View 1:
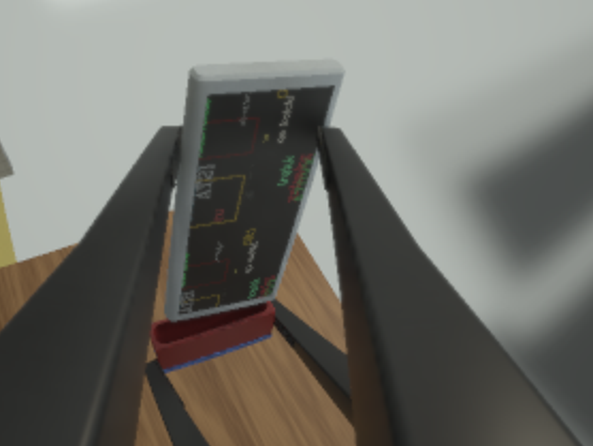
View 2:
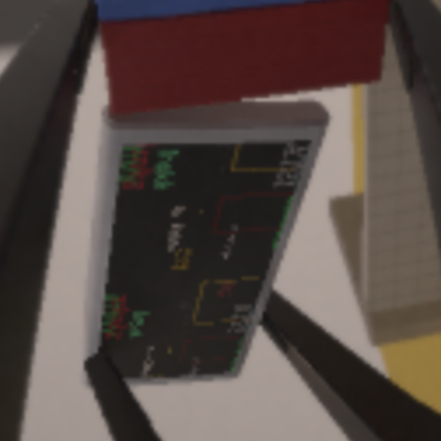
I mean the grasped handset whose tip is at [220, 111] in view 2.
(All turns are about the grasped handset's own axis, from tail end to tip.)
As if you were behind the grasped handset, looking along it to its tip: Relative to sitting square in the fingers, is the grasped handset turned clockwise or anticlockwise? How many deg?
anticlockwise, 23°
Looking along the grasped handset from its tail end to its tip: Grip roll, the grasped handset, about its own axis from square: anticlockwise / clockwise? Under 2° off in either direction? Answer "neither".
anticlockwise
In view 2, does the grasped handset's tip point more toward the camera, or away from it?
toward
